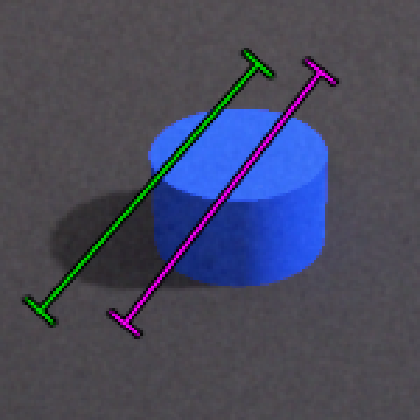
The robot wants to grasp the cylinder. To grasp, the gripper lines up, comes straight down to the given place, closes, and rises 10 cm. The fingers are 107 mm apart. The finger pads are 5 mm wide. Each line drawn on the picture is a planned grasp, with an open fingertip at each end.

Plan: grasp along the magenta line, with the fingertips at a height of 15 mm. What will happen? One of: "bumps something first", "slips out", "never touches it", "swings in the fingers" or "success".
success
